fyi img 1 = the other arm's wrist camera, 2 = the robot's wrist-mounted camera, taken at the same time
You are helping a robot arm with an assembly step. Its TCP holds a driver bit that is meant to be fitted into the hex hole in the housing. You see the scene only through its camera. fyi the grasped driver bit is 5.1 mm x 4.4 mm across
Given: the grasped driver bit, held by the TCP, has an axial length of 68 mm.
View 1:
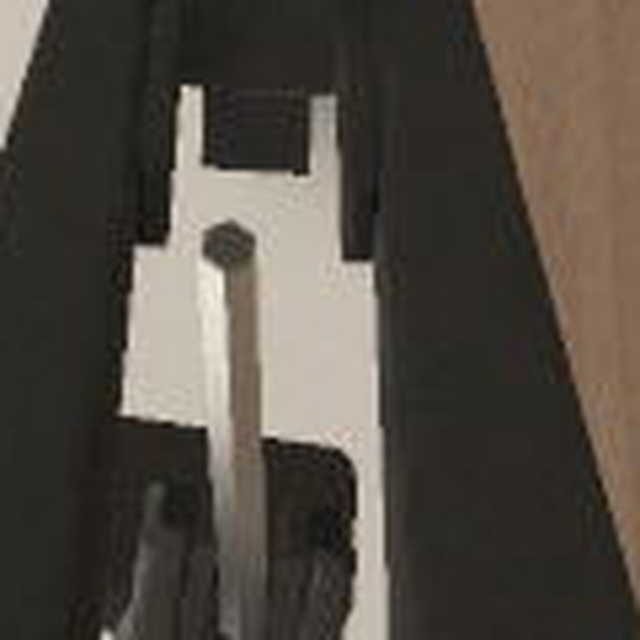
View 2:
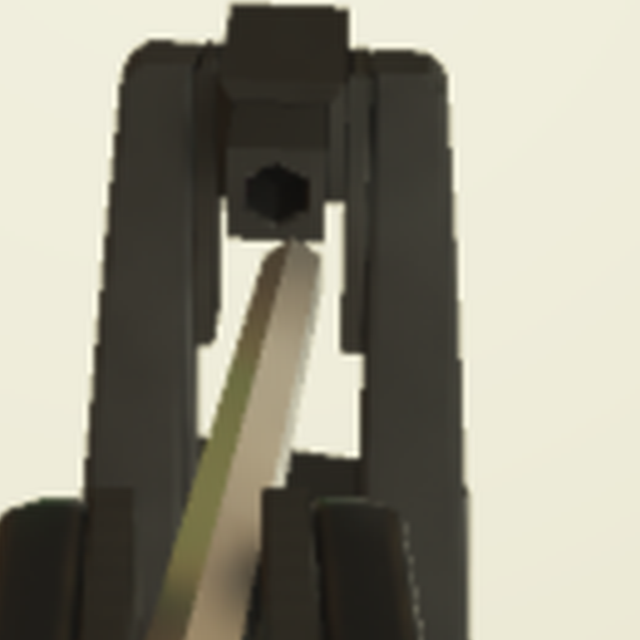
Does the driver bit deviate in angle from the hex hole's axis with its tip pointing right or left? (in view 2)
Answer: right
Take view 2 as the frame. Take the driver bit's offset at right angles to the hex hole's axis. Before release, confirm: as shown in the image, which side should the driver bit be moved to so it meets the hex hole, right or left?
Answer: Left
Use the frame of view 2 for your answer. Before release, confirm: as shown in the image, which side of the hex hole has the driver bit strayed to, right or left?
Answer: Right
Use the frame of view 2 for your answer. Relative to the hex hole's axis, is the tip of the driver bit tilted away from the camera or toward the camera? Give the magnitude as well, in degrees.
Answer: away, 17°
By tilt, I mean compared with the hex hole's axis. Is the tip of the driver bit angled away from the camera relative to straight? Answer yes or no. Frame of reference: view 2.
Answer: yes
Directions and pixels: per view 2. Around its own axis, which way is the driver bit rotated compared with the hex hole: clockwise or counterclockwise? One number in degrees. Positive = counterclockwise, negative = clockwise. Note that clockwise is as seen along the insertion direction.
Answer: +4
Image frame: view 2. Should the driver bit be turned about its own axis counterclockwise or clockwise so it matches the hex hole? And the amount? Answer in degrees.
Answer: clockwise, 4°
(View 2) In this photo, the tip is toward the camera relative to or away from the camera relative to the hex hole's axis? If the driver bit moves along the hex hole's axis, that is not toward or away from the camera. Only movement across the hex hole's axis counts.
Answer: toward
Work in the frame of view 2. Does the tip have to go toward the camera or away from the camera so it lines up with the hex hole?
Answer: away
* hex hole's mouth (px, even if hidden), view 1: (255, 133)
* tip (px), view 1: (227, 245)
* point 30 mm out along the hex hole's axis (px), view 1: (244, 436)
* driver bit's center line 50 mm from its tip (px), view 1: (240, 541)
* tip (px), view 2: (293, 269)
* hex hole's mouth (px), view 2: (276, 195)
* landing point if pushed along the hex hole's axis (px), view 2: (299, 187)
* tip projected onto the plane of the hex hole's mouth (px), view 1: (231, 124)
